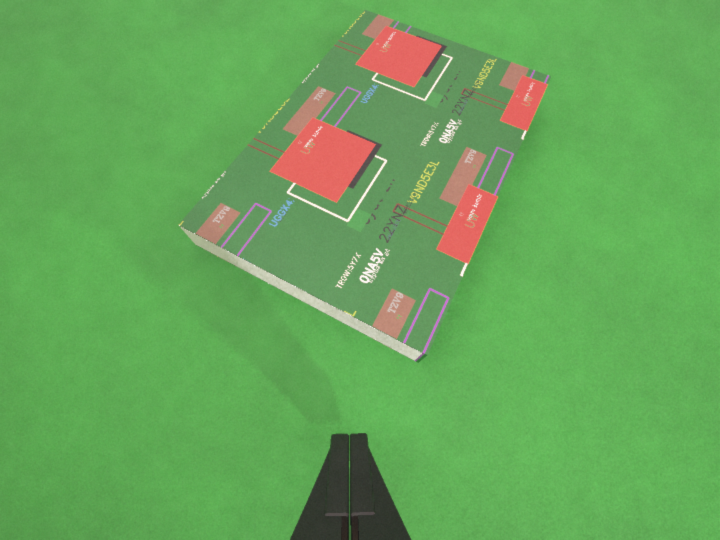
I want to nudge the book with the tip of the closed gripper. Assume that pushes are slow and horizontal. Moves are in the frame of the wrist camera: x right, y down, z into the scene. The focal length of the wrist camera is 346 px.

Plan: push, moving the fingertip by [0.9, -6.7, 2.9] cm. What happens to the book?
It slides along with almost no turn.
